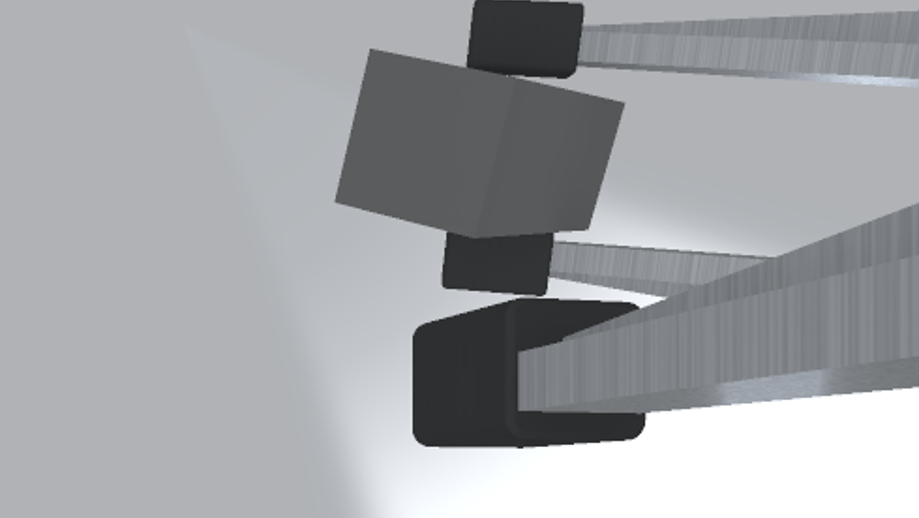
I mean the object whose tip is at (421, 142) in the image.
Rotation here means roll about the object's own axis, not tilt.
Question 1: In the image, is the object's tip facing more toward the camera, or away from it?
Toward

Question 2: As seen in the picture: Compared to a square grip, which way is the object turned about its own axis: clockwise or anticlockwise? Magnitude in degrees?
Clockwise, 9°

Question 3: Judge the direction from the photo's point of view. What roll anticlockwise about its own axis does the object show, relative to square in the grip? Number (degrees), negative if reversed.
-9

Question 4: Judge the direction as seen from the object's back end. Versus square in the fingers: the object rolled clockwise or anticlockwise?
Anticlockwise

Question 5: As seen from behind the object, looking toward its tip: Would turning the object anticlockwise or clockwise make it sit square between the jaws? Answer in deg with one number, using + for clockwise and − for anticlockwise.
9
